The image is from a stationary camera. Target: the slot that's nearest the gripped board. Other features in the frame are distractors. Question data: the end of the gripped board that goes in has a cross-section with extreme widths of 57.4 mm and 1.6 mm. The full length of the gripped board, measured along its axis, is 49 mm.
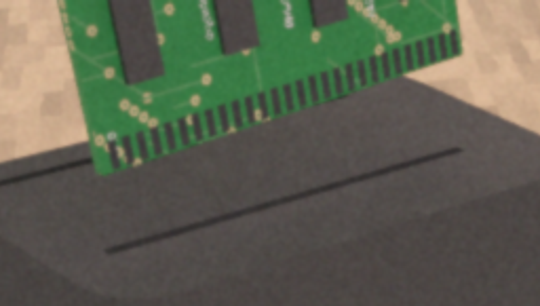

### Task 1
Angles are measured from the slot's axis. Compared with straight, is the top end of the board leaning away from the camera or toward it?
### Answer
Away

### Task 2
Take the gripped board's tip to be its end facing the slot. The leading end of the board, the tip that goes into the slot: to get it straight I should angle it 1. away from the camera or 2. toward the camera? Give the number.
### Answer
1

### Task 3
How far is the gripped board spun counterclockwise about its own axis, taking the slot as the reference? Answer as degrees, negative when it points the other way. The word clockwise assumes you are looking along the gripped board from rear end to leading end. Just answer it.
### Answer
0

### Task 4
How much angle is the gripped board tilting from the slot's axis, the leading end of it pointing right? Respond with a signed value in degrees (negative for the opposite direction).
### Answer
+7

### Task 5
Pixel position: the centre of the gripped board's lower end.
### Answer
(292, 111)

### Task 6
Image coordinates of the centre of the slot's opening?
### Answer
(295, 197)

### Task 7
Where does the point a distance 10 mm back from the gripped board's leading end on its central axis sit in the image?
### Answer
(278, 35)

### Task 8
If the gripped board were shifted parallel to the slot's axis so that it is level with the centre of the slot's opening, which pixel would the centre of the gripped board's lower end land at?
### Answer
(295, 197)

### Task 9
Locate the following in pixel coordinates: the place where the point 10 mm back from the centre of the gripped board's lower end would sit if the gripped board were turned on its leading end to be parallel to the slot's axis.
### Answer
(288, 36)

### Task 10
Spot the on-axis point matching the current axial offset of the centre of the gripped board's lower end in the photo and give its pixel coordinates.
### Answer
(291, 110)
